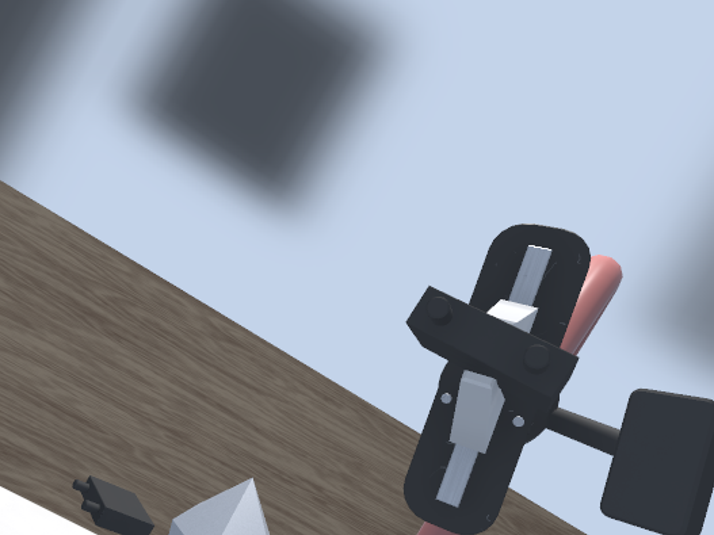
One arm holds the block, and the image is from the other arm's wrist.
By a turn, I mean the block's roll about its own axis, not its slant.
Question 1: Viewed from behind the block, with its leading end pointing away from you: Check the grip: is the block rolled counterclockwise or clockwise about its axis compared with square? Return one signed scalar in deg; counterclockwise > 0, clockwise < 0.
12.4
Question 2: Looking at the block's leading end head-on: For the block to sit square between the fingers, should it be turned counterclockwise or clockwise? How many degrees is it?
12.4° counterclockwise
